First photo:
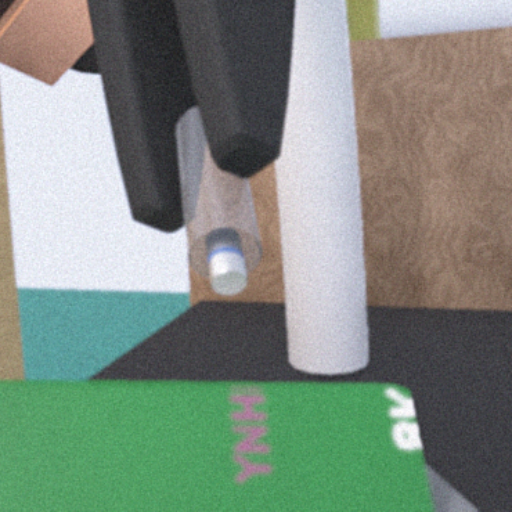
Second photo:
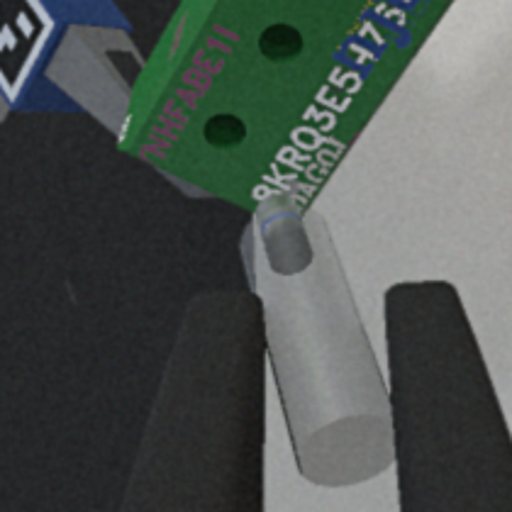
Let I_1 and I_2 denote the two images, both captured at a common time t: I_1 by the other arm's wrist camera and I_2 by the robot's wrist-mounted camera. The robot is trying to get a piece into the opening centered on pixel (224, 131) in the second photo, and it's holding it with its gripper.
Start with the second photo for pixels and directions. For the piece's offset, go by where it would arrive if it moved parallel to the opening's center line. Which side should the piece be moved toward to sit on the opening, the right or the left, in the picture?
left
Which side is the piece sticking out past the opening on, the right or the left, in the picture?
right
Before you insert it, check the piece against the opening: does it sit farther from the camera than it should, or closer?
Closer
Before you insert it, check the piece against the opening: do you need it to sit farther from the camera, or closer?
Farther
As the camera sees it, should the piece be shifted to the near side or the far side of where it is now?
the far side
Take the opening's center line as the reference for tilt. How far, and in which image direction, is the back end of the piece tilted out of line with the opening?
13.1° to the right
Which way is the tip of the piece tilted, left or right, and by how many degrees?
Left, 13.1 degrees
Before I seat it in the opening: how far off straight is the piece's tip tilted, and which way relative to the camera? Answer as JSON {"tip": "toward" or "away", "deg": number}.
{"tip": "toward", "deg": 5.8}
